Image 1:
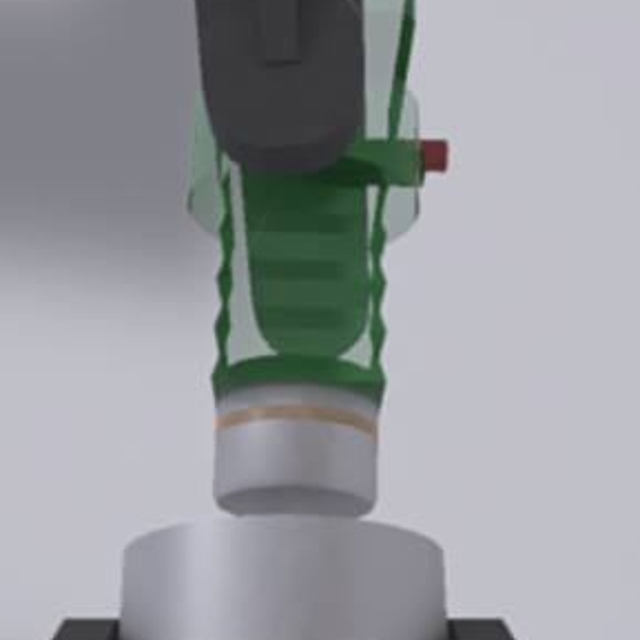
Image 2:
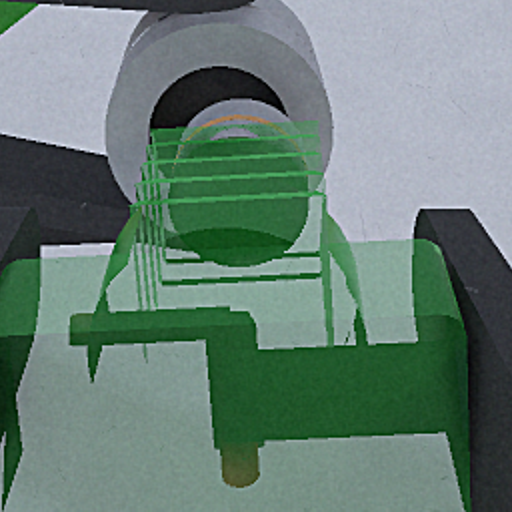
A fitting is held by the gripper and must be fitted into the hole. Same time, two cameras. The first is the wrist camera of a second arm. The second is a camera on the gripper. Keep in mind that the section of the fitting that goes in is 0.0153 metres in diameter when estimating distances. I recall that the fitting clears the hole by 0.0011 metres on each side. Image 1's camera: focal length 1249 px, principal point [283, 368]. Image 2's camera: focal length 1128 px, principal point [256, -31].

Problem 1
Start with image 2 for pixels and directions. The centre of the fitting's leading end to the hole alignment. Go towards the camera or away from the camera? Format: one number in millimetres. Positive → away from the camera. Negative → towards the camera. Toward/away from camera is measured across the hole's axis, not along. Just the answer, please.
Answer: -0.9

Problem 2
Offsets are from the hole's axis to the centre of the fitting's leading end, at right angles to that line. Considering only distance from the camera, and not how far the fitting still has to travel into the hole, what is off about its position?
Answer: It is too far from the camera

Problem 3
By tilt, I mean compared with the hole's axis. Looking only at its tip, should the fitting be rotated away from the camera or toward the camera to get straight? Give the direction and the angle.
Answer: Away from the camera, 2°

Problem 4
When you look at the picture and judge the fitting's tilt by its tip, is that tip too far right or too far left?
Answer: The tip is too far right.

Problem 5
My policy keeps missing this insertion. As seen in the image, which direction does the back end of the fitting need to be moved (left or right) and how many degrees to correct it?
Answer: Right, 2 degrees

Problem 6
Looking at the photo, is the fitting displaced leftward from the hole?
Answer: No

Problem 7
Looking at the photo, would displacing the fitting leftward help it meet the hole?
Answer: Yes
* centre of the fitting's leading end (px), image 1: [294, 506]
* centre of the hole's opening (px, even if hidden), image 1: [283, 559]
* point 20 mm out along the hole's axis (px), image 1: [283, 352]
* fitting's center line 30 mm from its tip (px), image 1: [303, 216]
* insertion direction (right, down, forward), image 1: [0.00, 0.92, -0.39]
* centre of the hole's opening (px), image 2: [219, 134]
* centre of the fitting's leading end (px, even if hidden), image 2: [241, 157]
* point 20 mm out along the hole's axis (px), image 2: [218, 199]
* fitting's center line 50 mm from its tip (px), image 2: [223, 420]
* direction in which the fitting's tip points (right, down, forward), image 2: [0.02, -0.23, 0.97]
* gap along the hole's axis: 5.6 mm
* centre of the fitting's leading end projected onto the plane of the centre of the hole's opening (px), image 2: [240, 141]
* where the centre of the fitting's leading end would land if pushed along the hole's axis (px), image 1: [295, 566]
